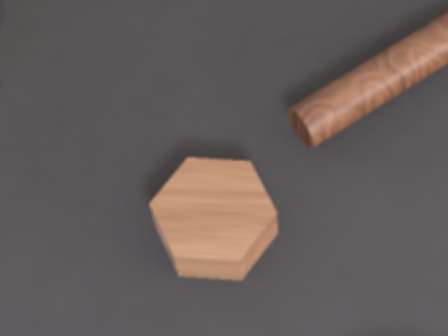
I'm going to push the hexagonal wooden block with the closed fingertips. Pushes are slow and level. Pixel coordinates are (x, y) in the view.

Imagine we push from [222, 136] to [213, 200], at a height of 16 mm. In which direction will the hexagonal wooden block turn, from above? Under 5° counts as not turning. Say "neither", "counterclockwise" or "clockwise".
neither
